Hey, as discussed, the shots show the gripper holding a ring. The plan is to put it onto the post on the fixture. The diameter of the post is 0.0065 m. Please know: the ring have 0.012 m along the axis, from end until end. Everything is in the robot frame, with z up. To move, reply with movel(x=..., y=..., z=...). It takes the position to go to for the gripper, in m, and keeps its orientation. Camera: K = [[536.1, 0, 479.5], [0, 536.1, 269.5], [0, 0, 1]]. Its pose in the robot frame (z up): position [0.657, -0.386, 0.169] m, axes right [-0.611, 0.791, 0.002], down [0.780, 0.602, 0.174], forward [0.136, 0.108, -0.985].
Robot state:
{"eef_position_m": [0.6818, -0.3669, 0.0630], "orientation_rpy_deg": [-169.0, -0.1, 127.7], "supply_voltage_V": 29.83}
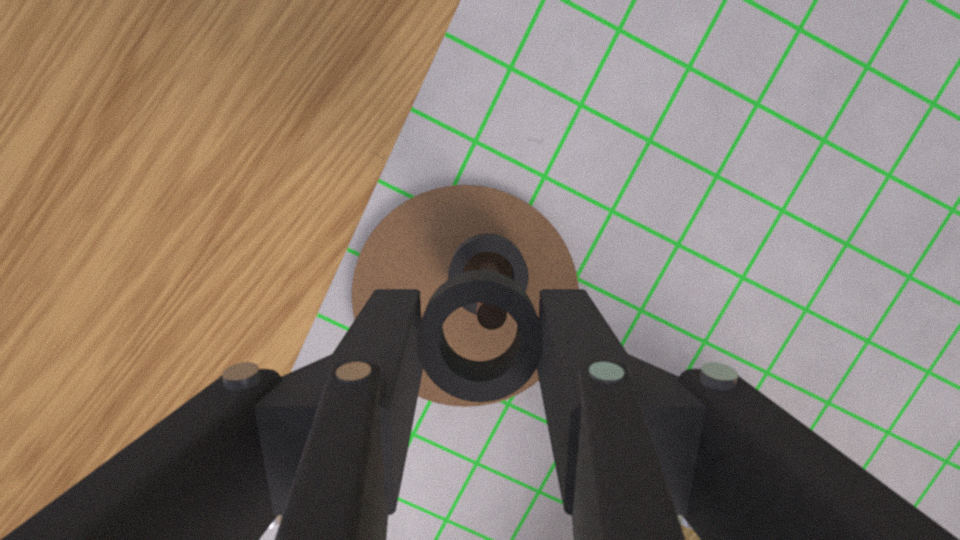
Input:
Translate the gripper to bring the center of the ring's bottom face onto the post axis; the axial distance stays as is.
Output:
movel(x=0.6791, y=-0.3657, z=0.0630)

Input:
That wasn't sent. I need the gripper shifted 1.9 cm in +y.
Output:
movel(x=0.6818, y=-0.3479, z=0.0630)

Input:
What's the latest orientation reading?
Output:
[-169.0, -0.1, 127.7]
